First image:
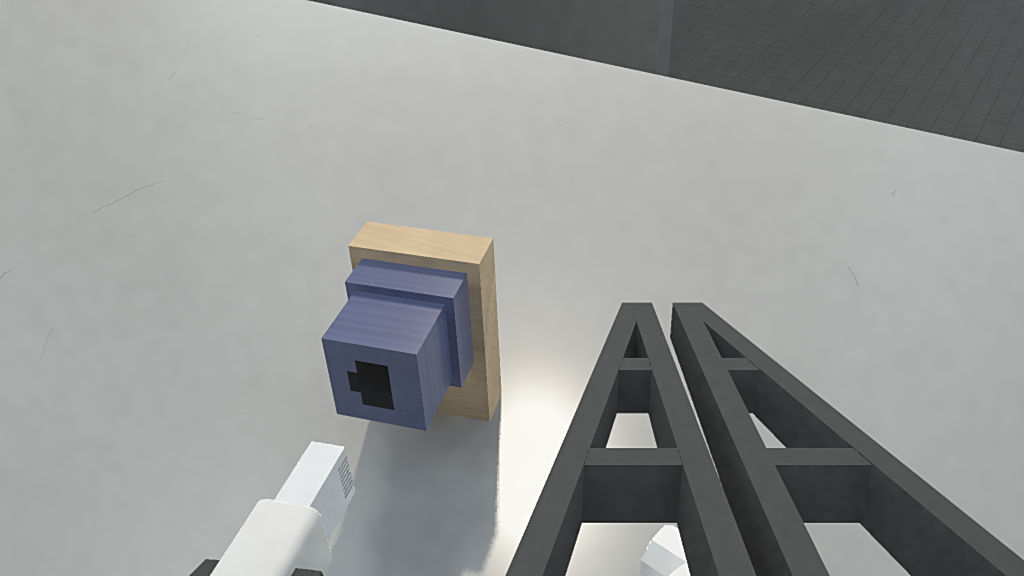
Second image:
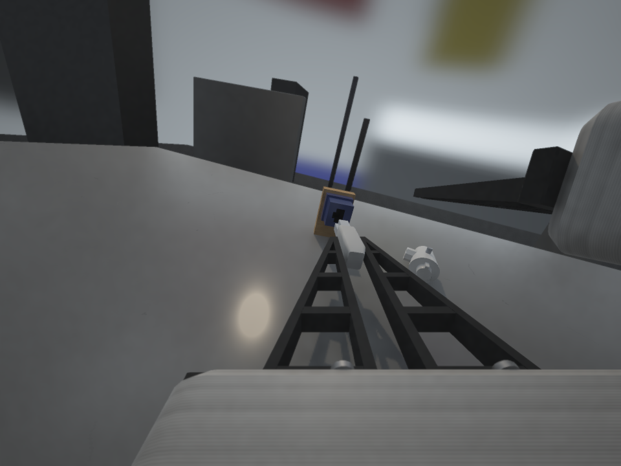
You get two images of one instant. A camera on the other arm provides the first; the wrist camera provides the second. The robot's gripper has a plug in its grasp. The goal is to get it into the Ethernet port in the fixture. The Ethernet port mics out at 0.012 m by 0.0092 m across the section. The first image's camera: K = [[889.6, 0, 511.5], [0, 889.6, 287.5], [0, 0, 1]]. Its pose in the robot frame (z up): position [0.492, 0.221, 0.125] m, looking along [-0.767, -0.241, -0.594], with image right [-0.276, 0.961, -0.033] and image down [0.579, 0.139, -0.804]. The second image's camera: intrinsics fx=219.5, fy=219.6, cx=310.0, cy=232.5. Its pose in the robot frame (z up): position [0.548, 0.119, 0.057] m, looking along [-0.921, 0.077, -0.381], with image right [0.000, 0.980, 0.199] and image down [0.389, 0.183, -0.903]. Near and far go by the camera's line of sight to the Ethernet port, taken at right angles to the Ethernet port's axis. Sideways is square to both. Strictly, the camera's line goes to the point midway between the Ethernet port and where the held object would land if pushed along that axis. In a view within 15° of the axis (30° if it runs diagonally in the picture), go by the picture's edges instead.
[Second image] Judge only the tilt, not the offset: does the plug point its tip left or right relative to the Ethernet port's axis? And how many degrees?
1° left
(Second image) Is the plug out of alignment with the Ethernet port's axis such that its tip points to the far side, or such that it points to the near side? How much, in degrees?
1° to the far side
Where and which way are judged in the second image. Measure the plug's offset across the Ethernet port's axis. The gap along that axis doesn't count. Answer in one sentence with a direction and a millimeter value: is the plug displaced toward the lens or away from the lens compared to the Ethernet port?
It is displaced 1.9 mm away from the lens.
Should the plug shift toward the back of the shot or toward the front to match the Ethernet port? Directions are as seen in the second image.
Toward the front
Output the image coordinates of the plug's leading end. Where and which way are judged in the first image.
(334, 465)
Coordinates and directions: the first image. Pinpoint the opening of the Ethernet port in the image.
(374, 385)
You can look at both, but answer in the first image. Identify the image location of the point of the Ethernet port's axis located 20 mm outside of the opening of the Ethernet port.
(331, 458)
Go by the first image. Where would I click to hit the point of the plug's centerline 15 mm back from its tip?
(297, 528)
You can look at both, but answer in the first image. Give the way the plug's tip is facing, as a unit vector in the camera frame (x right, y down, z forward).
[0.27, -0.57, 0.78]
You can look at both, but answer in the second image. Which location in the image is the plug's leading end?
(341, 227)
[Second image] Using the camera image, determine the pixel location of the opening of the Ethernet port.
(339, 216)
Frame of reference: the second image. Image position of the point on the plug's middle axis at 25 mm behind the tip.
(347, 240)
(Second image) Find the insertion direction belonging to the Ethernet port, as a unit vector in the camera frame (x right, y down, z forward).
[0.00, -0.39, 0.92]
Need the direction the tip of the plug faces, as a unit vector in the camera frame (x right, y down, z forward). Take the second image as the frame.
[-0.01, -0.38, 0.93]
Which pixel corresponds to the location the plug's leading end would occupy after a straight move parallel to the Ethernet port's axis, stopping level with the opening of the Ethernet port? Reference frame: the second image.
(338, 218)
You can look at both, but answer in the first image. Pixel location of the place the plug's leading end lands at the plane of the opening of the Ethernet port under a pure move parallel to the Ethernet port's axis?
(376, 394)
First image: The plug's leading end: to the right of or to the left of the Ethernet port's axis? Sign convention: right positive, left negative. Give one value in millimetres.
1.1
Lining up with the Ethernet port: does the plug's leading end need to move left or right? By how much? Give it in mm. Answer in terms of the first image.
1.1 mm left
